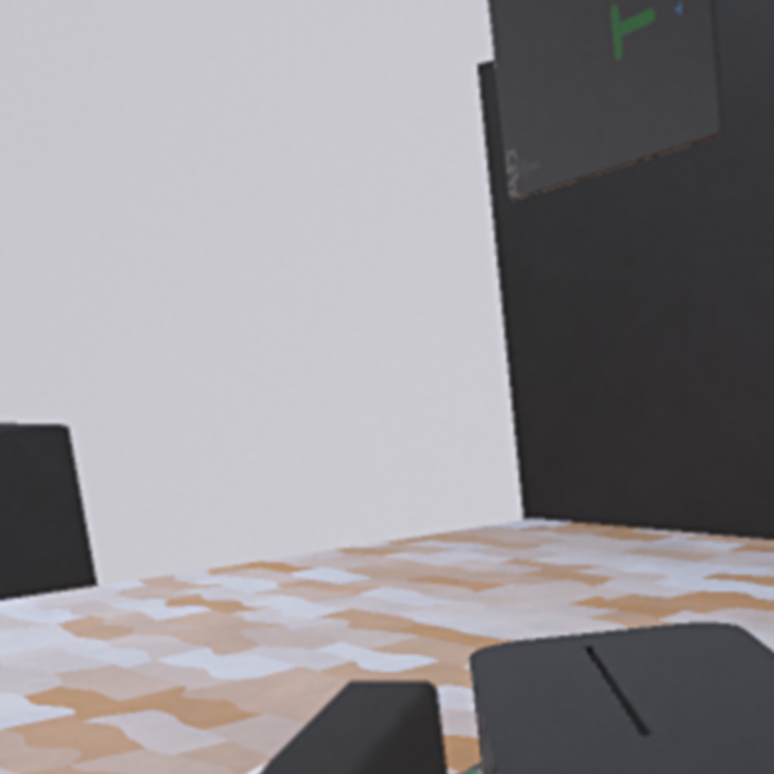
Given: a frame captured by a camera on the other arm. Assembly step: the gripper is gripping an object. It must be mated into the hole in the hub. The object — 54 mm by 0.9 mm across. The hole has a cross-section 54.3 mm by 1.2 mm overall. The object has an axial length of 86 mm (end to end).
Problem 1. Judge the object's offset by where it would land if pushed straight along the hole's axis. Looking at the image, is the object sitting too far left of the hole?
No
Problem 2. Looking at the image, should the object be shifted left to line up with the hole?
Yes
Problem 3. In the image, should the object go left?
Yes
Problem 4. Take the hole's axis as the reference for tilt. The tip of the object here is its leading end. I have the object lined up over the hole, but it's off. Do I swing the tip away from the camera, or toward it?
Away from the camera.
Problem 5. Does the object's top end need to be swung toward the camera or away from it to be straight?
The top end needs to be swung toward the camera.
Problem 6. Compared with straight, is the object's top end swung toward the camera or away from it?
The top end is swung away from the camera.
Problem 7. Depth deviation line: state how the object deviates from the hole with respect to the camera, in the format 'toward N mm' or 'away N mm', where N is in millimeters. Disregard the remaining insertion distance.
away 5.5 mm
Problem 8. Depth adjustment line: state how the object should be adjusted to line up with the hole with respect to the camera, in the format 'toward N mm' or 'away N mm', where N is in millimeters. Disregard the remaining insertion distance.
toward 5.5 mm
